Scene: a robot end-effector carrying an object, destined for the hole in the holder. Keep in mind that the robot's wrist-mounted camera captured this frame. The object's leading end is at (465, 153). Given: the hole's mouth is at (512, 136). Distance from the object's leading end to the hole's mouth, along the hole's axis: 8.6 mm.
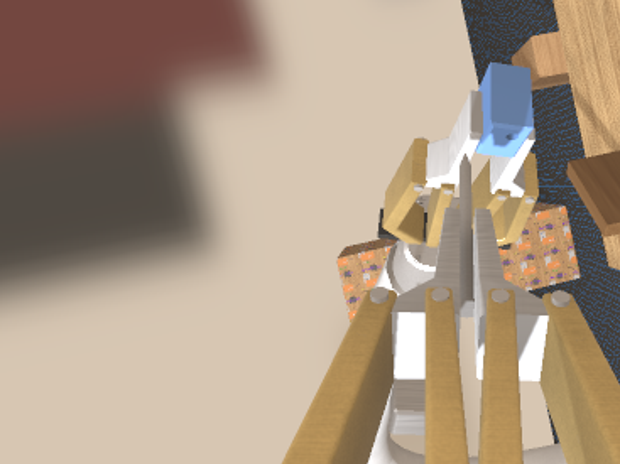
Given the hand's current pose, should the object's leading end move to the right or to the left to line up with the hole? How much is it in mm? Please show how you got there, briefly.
Tip at (465, 153), hole at (512, 136)
Gap along the axis ≈ 8.6 mm
Pushed straight in, it lands at (465, 135)
Its miss has a component of 46.8 px to the left
Scale that way ≈ 2.43 px/mm
Offset = 46.8 / 2.43 = 19.3 mm
So: right, 19.3 mm
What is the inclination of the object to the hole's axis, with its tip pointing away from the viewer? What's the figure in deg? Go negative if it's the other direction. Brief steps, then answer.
If it were straight, the object would be seen about 61° from end-on
It's seen about 43° from end-on
Its tail end leans 61 - 43 = 18° toward the viewer, so its tip points away from the viewer
So: +18
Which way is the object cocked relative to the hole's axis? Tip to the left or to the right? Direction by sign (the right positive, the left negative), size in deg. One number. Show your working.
Tip at (465, 153)
50 mm back along its center line: (466, 256)
If it were straight, that would be at (463, 275)
The difference has a component of 5.0 px to the right
At about 2.89 px/mm, that's 5.0 / 2.89 = 1.7 mm
Its tail end leans asin(1.7 / 50) = 2° that way, so its tip points to the left
So: -2
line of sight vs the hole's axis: 59 deg
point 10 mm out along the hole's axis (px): (513, 158)
